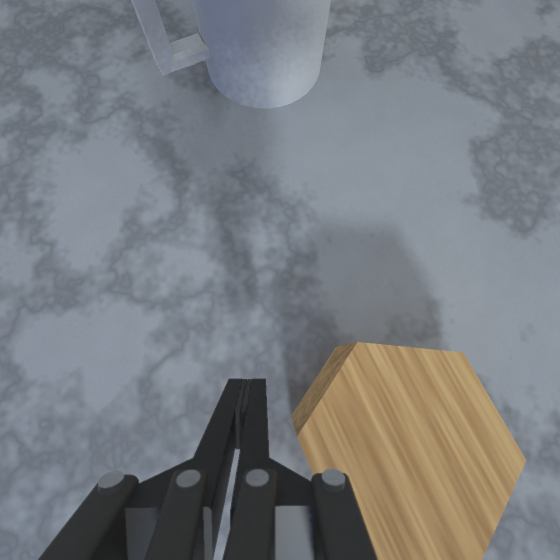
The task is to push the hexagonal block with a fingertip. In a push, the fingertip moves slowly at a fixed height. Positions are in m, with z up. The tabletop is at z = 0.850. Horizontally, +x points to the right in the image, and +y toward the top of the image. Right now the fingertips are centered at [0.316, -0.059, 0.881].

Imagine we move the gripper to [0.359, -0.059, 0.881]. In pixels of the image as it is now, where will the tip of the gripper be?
[363, 392]

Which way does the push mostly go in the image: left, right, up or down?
right

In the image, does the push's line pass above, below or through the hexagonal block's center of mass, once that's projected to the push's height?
Above it

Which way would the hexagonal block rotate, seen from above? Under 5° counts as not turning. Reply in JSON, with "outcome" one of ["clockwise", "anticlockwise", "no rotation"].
{"outcome": "clockwise"}

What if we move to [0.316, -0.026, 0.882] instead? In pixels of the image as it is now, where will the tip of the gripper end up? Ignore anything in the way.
[249, 307]

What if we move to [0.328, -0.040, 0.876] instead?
[279, 342]

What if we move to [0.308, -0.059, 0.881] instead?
[227, 394]

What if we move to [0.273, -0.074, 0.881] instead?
[126, 437]

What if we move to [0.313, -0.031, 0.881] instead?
[241, 318]

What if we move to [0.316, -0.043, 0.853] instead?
[253, 352]
